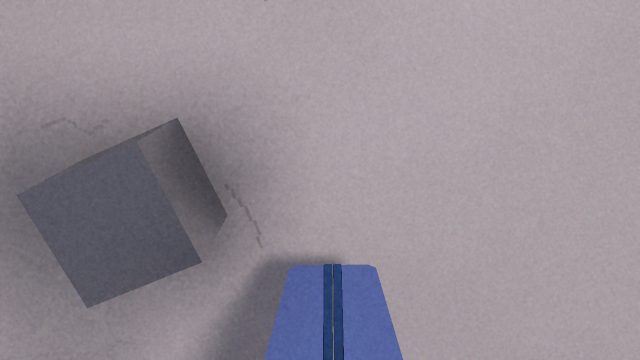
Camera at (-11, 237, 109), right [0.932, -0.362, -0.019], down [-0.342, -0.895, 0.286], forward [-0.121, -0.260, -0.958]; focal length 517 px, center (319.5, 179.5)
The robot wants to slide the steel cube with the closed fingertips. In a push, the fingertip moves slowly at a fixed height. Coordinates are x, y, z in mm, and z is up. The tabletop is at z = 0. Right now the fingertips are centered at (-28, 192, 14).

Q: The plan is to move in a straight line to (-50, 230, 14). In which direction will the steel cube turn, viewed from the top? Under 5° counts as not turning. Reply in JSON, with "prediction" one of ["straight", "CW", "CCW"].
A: {"prediction": "CCW"}

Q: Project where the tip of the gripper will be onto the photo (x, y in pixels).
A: (149, 139)

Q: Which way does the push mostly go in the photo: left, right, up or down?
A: left
